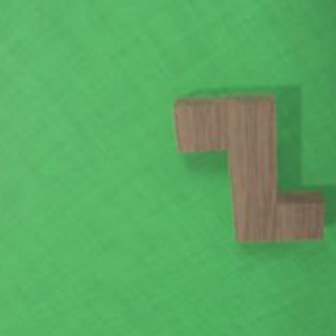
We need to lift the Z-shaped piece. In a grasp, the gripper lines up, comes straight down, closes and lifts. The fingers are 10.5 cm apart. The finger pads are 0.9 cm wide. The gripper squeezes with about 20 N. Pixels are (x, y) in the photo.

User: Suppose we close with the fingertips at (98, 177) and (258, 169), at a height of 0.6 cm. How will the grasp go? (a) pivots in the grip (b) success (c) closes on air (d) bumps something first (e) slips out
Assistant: d
